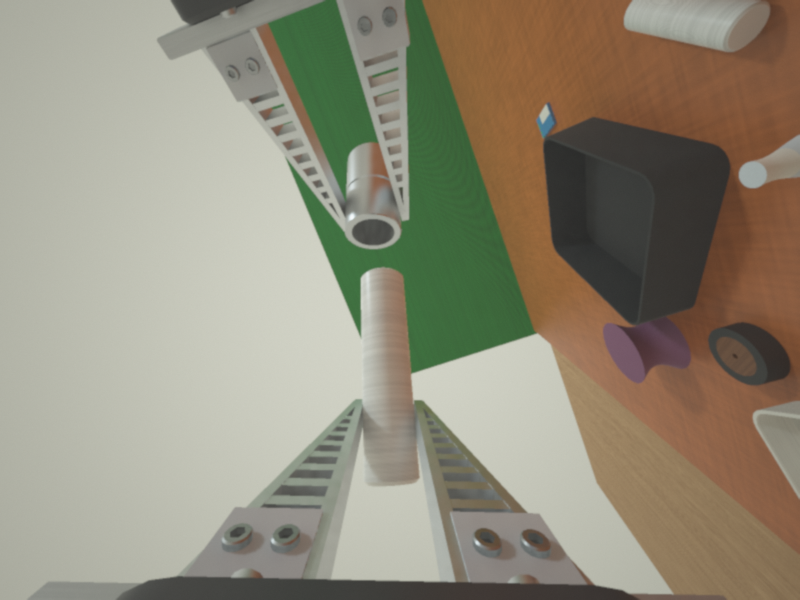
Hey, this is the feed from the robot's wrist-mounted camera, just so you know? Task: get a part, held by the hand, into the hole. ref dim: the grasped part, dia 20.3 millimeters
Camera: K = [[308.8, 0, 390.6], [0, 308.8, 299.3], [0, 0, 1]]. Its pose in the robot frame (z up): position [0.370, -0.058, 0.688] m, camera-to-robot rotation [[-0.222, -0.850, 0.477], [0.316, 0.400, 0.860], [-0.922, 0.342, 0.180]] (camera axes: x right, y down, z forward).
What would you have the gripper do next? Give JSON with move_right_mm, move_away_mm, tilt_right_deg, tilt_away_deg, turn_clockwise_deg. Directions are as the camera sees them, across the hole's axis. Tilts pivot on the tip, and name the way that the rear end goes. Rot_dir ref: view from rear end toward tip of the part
{"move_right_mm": -4.0, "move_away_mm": -6.9, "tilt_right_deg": -1, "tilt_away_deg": 0, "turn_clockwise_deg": 0}
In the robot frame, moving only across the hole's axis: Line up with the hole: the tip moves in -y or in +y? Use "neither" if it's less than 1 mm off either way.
-y
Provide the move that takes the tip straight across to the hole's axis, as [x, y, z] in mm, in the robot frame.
[0.3, -7.8, 1.3]
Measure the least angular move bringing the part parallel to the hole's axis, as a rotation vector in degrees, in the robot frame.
[0, 2, 0]
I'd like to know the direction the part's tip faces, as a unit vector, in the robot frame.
[0.98, 0.00, -0.18]
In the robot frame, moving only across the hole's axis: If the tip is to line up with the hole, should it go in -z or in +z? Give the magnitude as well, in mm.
1 mm +z
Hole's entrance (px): (373, 233)
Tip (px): (382, 277)
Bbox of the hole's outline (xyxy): [351, 218, 394, 245]
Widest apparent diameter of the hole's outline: 43 px
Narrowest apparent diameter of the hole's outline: 27 px
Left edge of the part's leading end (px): (363, 278)
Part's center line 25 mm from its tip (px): (384, 326)
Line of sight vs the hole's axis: 52.3°
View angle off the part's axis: 59.9°
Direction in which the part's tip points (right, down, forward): [-0.06, -0.90, 0.44]
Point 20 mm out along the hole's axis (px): (373, 268)
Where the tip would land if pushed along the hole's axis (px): (381, 241)
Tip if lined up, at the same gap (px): (373, 270)
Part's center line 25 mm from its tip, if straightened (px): (382, 326)
